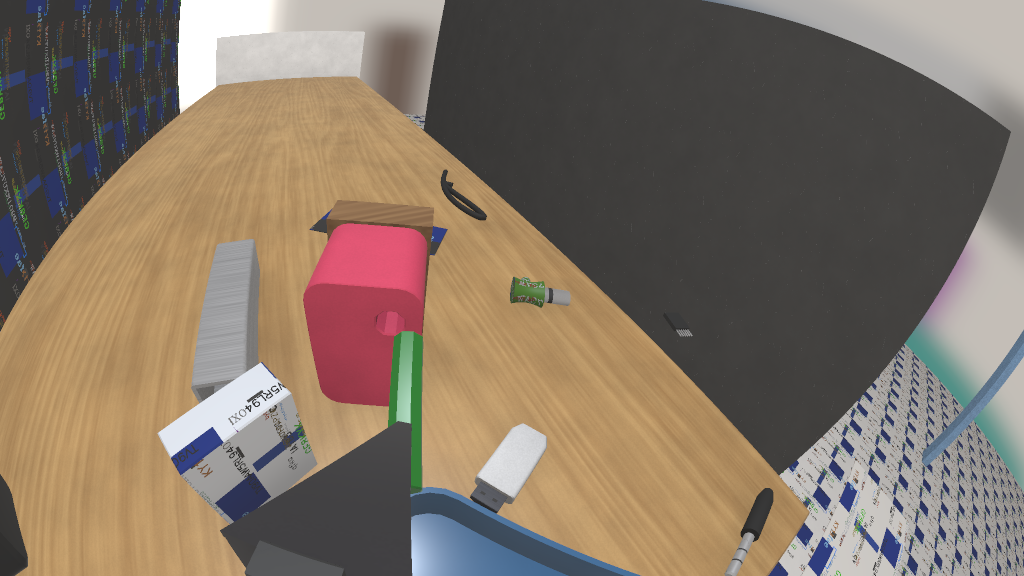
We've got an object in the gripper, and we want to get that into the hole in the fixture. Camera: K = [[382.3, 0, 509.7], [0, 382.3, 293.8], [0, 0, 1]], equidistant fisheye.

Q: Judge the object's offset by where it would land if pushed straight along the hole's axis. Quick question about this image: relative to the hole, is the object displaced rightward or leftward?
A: It's displaced rightward.
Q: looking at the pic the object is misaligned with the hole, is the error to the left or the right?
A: to the right
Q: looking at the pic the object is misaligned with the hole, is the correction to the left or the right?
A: to the left
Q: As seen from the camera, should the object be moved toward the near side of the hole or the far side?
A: far
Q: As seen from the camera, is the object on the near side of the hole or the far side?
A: near
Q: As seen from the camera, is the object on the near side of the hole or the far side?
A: near
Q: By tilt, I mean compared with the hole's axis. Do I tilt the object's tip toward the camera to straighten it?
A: No.
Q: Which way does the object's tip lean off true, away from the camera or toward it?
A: Toward
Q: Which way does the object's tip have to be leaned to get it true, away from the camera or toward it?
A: Away
